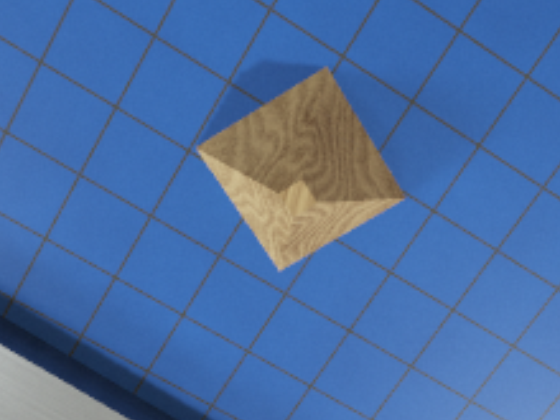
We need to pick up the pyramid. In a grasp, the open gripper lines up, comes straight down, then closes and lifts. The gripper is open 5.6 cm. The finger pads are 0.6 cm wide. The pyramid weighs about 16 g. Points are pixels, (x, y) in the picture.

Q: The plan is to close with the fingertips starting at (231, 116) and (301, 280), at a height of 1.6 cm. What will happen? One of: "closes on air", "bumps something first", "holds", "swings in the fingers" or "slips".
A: slips
